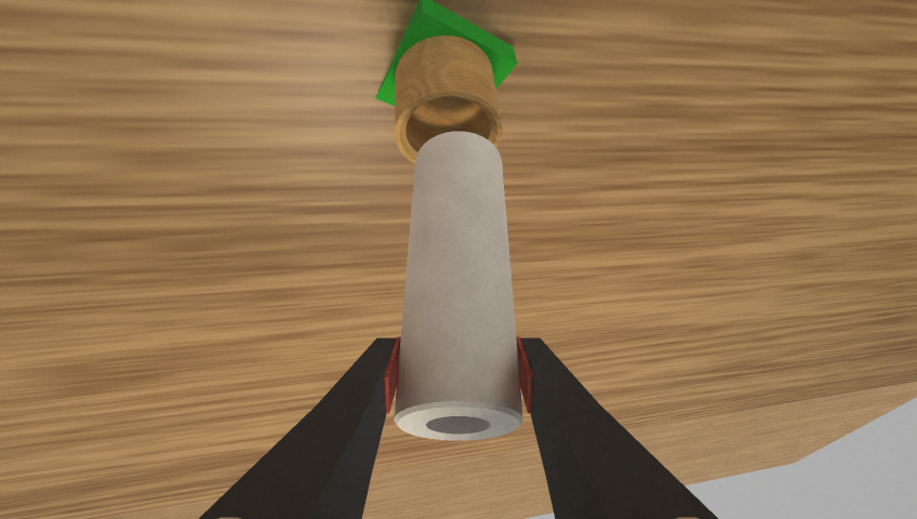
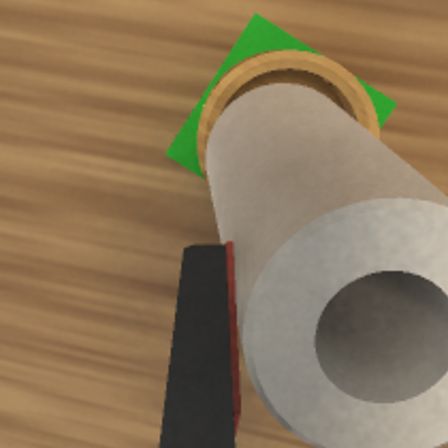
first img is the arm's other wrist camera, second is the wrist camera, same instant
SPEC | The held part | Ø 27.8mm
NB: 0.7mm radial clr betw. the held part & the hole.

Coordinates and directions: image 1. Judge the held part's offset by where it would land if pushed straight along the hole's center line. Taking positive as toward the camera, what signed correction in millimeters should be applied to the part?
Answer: -1.3 mm

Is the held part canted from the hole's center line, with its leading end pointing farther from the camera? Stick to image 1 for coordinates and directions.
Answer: Yes

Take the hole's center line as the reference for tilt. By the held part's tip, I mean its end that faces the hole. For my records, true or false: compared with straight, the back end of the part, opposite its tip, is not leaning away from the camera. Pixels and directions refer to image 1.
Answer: True
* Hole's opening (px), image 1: (448, 135)
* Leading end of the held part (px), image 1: (458, 166)
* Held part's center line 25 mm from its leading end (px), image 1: (458, 226)
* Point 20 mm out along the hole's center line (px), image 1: (452, 181)
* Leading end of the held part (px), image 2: (280, 158)
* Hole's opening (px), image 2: (287, 142)
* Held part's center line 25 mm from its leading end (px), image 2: (300, 192)
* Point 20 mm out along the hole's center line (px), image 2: (294, 153)
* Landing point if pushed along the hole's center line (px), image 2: (276, 148)
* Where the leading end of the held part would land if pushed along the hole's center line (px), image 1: (455, 132)

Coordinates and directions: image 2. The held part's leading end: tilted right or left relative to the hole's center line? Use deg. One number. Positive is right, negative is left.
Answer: -4

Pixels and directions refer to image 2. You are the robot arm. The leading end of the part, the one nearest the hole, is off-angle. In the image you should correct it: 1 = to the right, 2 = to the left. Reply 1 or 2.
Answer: 1

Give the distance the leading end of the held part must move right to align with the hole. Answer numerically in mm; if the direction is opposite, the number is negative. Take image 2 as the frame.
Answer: 2.2

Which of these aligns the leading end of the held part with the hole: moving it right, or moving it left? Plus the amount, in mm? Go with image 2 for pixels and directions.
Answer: 2.2 mm right
